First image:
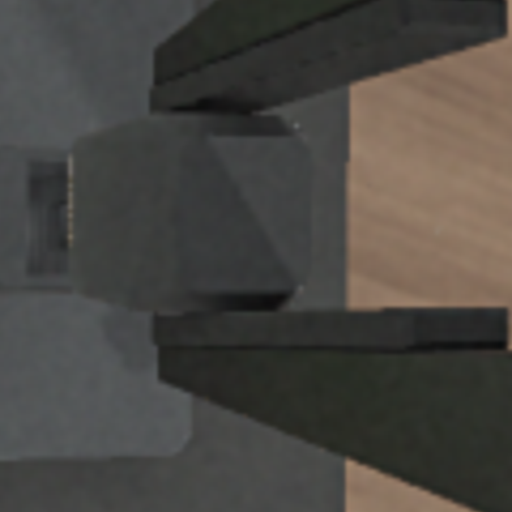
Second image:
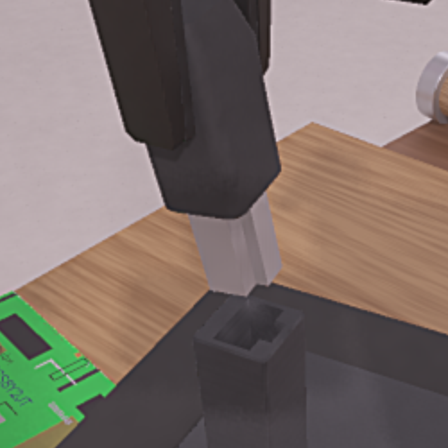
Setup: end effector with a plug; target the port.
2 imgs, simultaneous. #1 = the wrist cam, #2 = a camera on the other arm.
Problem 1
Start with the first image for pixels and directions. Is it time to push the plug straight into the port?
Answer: No. Tilt the plug's tail end 3° up in the image and 8° farther from the camera, pivoting on its leading end. Shift the plug 0.6 mm up in the image. Then guide it straight in.
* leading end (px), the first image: [100, 216]
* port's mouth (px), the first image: [58, 218]
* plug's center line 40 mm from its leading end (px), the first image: [240, 214]
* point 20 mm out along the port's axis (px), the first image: [131, 203]
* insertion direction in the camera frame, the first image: [-0.33, -0.01, 0.94]
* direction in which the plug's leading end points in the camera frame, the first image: [-0.21, -0.08, 0.97]
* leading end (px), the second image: [245, 272]
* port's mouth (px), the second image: [249, 324]
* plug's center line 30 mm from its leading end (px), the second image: [199, 92]
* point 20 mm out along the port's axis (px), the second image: [241, 221]
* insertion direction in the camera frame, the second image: [0.00, 0.71, 0.70]
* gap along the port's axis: 11.1 mm
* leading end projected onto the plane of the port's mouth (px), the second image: [250, 326]
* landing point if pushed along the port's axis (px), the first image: [62, 223]
